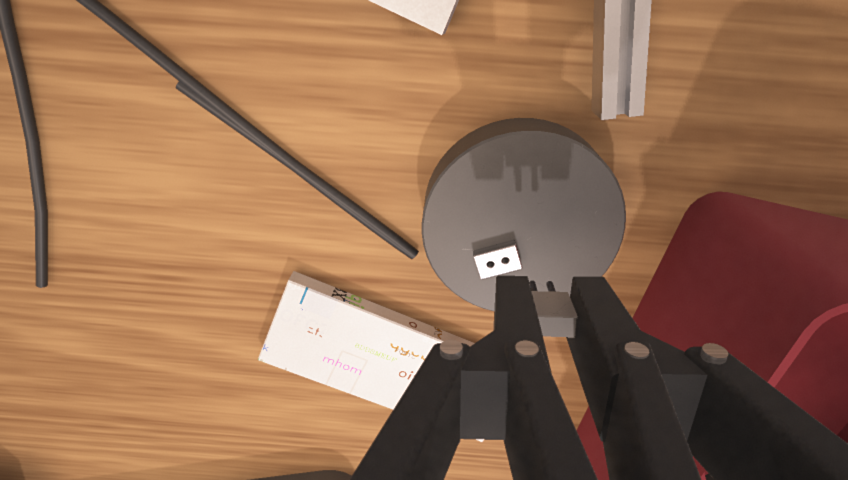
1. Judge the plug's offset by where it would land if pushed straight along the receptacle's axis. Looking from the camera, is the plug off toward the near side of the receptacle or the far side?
Near side
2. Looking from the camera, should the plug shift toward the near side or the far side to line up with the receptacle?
Far side
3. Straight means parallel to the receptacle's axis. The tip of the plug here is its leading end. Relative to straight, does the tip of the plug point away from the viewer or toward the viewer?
away
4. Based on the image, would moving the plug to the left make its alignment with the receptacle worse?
No
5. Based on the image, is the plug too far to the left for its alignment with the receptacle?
No
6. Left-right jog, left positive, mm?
11.4 mm
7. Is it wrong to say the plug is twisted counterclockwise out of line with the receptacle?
Yes
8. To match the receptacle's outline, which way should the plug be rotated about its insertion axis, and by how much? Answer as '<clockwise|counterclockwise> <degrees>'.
counterclockwise 17
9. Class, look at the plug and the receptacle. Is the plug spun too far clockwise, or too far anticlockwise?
clockwise
